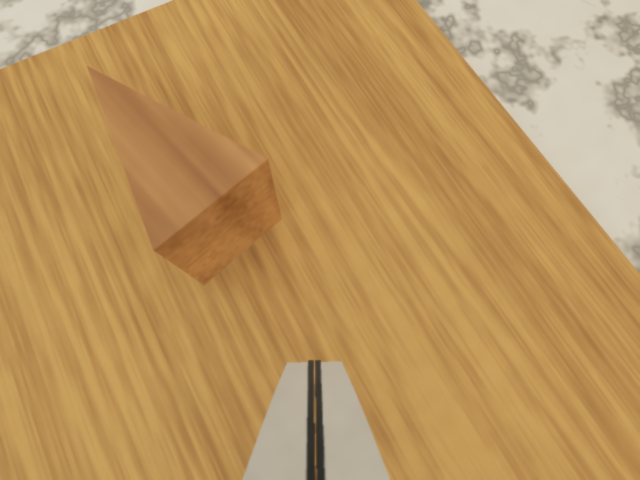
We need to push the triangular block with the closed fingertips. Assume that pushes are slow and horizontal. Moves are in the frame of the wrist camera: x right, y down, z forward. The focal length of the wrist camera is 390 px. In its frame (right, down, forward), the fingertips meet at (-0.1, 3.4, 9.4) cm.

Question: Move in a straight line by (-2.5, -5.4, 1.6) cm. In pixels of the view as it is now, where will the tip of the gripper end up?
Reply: (228, 172)

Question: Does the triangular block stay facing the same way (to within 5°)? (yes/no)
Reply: no
